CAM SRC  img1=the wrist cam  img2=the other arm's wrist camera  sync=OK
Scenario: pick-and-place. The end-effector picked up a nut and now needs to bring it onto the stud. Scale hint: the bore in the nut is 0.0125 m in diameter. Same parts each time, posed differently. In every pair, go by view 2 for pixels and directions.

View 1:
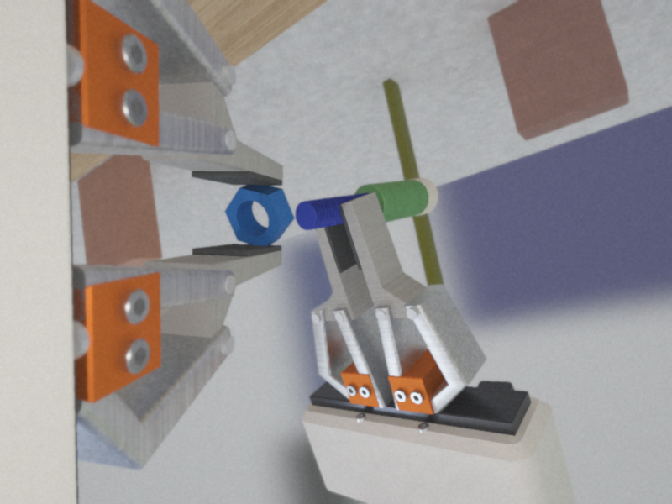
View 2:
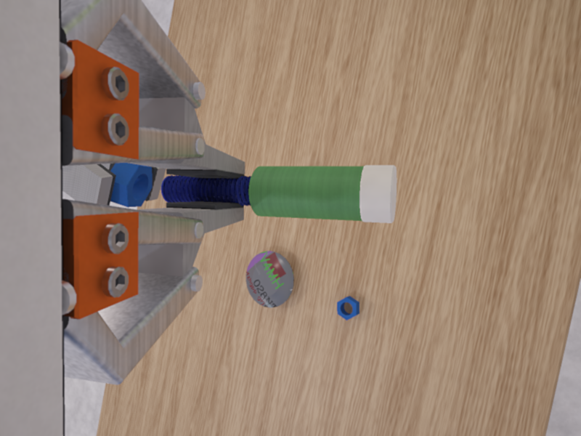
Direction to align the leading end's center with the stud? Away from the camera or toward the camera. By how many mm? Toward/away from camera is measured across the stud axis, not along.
3.9 mm toward
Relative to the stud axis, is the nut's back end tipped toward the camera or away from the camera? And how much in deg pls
12.4° toward

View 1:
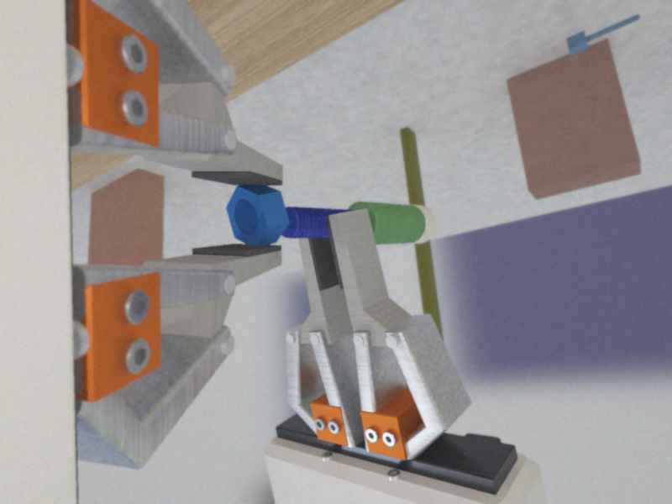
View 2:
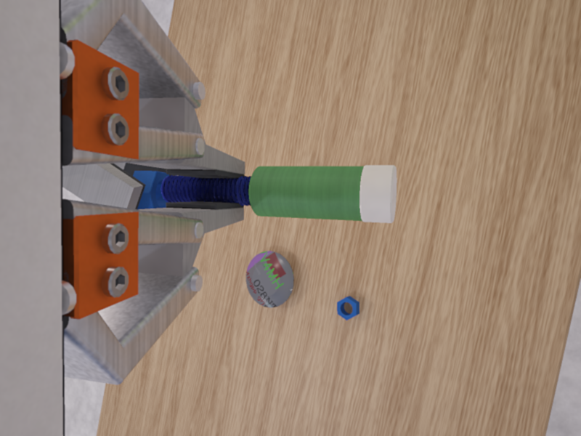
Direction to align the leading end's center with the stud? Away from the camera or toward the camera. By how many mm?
3.8 mm toward
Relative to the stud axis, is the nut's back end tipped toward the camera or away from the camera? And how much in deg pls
10.9° toward

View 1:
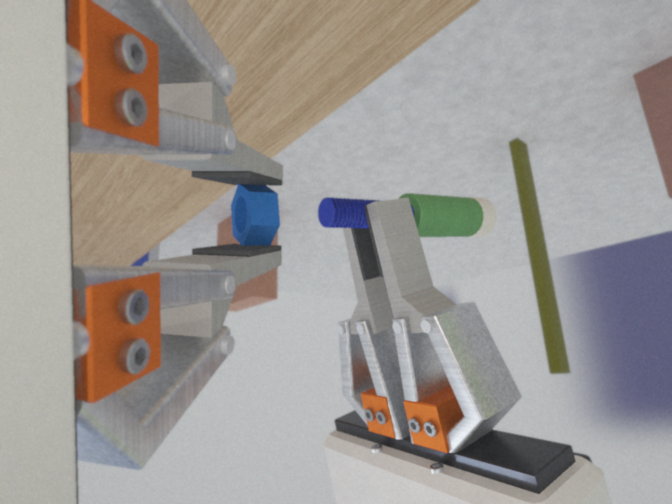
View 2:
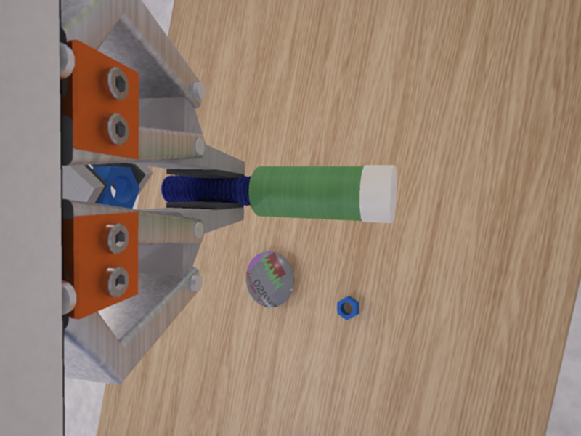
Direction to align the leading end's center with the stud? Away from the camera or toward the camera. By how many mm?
1.6 mm away
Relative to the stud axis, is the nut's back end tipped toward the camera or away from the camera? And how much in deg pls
0.4° away

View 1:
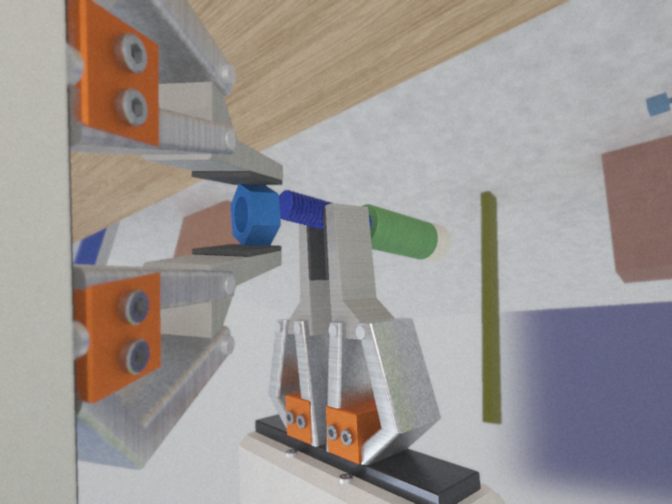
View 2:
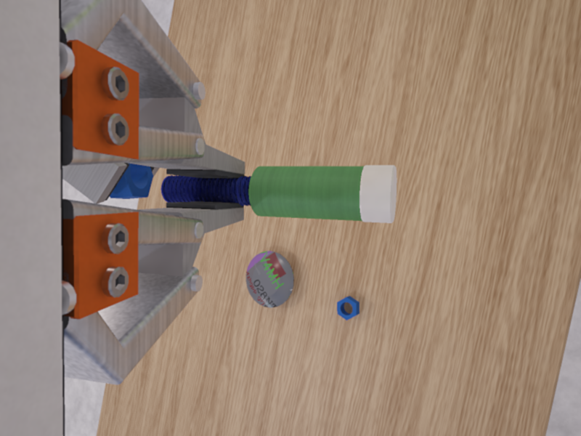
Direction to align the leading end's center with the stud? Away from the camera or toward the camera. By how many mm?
7.2 mm away
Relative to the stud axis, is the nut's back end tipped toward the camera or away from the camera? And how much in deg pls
9.7° toward
